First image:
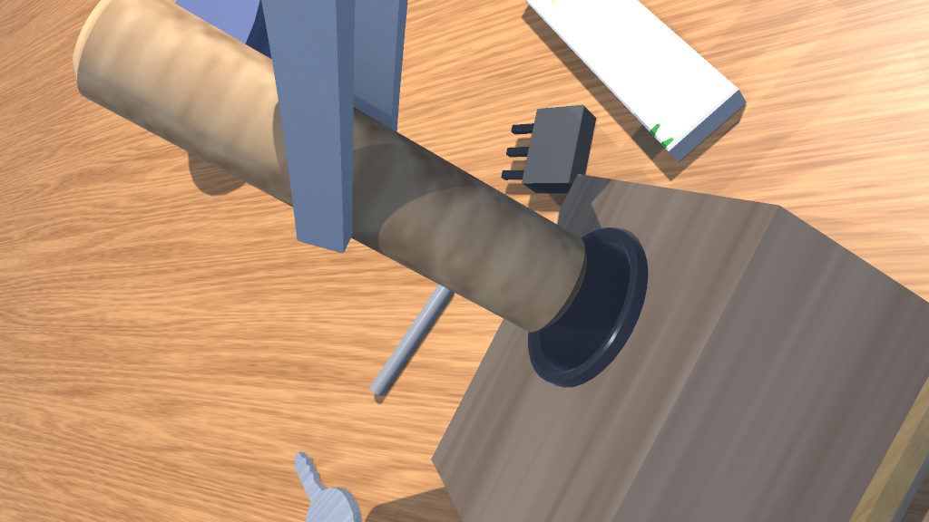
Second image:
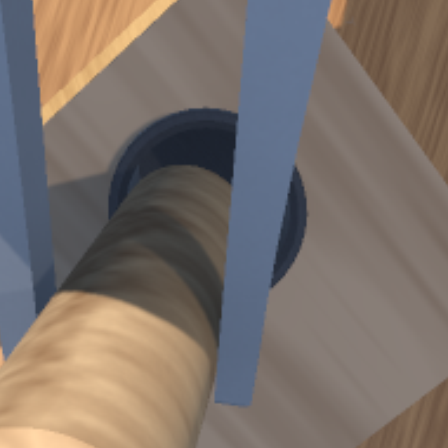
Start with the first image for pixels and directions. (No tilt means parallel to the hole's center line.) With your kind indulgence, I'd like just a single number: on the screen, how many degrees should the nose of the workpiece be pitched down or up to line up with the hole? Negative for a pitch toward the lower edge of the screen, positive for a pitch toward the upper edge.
+2°
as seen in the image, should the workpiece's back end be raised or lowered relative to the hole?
it should be lowered.
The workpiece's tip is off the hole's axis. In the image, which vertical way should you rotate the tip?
Up
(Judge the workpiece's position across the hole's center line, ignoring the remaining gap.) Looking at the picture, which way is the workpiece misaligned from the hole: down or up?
Up
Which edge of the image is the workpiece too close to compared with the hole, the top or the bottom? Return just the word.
top
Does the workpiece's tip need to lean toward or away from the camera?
It needs to lean away from the camera.
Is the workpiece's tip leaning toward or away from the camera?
It's leaning toward the camera.
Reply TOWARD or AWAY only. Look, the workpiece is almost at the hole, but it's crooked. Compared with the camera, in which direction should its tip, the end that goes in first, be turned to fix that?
AWAY
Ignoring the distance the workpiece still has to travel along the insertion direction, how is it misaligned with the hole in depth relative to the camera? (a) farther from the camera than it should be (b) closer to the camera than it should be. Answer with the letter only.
a
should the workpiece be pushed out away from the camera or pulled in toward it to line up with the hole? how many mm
pulled in toward the camera, 3.6 mm
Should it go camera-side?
Yes.
